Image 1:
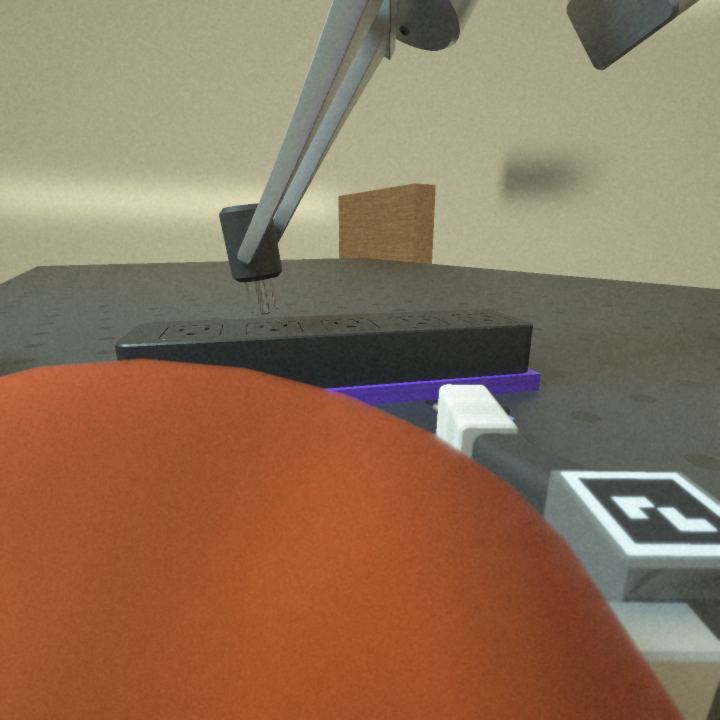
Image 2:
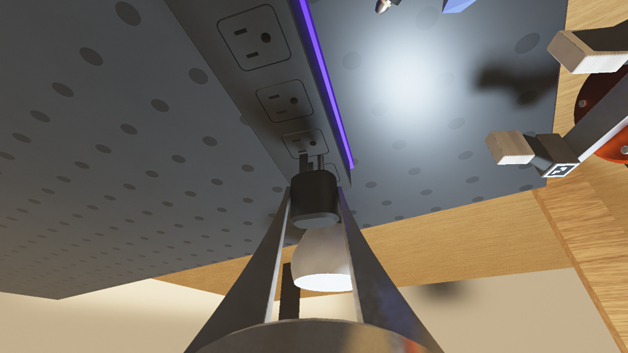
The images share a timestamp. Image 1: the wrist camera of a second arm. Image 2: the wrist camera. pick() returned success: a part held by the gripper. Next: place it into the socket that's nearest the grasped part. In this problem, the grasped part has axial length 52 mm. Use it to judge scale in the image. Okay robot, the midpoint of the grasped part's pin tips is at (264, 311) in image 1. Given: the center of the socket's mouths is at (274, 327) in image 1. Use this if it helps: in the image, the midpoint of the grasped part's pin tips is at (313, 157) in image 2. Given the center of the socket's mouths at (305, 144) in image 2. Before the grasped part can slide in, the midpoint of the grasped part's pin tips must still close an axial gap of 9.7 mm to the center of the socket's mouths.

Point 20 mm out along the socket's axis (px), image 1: (272, 290)
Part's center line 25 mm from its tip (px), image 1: (255, 262)
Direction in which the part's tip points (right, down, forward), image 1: [0.13, 0.94, 0.31]
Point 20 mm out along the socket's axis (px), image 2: (304, 165)
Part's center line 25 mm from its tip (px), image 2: (313, 187)
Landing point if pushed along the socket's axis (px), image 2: (313, 147)
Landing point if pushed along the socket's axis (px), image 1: (266, 330)
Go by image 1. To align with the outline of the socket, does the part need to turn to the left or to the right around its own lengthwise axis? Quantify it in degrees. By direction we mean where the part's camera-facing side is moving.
1.6 deg left
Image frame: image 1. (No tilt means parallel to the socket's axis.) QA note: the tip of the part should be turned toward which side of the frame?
Left
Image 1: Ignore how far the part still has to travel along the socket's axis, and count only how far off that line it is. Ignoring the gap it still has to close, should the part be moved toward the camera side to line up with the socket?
No
